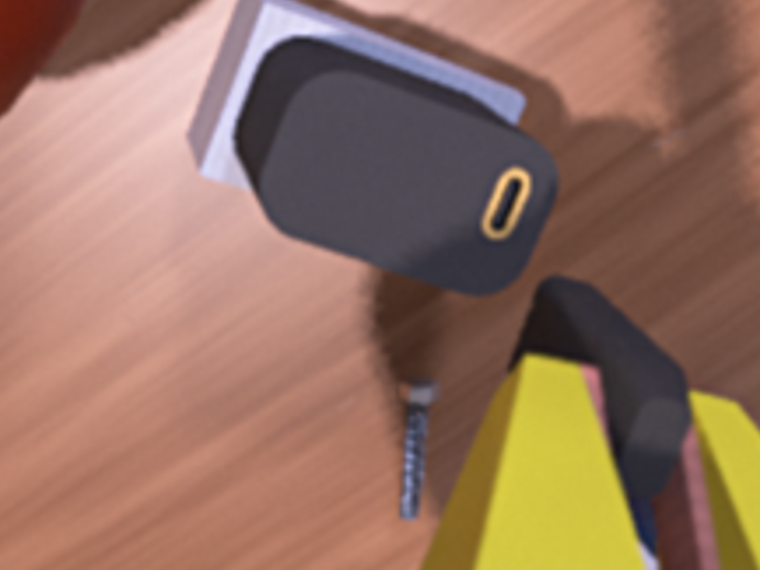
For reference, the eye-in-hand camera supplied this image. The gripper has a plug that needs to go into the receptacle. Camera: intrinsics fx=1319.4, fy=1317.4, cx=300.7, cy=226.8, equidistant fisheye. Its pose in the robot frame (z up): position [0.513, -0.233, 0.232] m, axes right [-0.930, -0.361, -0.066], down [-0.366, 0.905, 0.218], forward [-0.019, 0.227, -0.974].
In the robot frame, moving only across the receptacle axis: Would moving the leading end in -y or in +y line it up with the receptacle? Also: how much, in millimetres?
-y, 6.5 mm
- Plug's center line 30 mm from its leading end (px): [620, 411]

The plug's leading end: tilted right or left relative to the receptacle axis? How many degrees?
Right, 3°

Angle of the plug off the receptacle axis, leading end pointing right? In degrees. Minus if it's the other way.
3

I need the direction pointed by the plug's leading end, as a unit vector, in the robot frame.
[0.19, 0.03, -0.98]

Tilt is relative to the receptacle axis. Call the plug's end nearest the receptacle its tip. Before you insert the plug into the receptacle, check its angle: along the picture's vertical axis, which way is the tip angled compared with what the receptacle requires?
Down

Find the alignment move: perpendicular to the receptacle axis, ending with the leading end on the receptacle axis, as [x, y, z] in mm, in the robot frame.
[-3.5, -6.5, -0.9]

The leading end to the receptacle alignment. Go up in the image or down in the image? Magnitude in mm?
Up, 4.7 mm
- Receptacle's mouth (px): [506, 204]
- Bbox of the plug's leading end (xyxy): [517, 282, 553, 346]
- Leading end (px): [535, 314]

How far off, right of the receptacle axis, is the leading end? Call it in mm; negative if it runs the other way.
-5.8
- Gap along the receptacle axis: 29.3 mm
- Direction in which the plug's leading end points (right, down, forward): [-0.12, -0.26, 0.96]
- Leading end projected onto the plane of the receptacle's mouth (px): [465, 238]

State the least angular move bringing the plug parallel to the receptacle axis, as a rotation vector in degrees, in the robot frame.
[-2, -4, 0]
